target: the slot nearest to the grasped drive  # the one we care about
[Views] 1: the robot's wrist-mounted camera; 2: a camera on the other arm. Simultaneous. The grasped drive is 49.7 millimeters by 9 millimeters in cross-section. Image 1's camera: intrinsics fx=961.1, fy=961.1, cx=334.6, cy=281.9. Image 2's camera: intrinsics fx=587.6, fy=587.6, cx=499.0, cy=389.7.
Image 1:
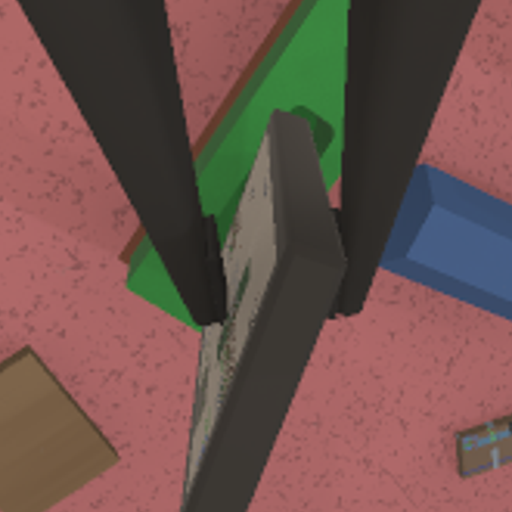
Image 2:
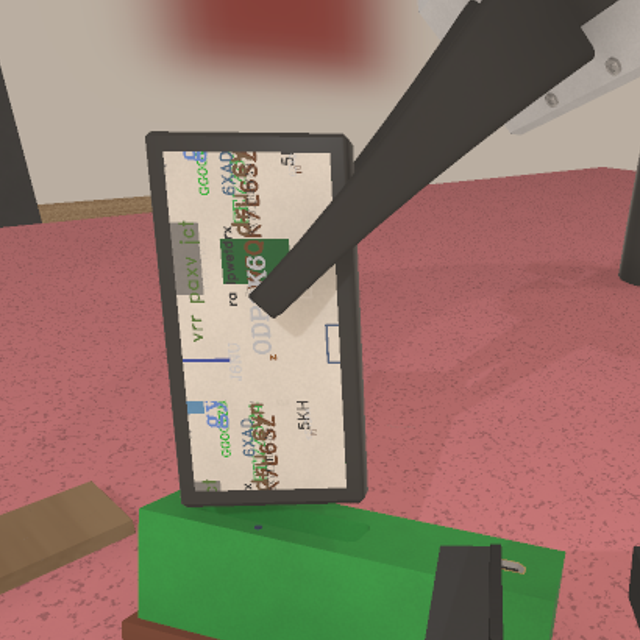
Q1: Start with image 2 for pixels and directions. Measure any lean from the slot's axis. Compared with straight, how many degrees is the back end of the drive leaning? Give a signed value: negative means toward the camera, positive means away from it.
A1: +4°

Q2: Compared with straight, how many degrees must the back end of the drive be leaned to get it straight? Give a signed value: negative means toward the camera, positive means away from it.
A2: -4°

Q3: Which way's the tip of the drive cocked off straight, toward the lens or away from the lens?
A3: Toward

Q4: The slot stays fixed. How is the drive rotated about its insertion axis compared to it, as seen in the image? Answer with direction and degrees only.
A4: counterclockwise 15 degrees

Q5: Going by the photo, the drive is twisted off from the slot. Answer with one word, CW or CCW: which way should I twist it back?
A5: CW

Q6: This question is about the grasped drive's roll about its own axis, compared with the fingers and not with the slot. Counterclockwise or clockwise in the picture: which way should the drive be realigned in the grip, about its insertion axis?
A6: counterclockwise

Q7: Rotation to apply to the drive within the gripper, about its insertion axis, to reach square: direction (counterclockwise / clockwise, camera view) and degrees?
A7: counterclockwise, 23°

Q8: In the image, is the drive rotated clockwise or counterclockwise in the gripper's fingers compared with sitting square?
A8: clockwise

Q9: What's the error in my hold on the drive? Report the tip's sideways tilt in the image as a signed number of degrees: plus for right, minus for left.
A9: 6°
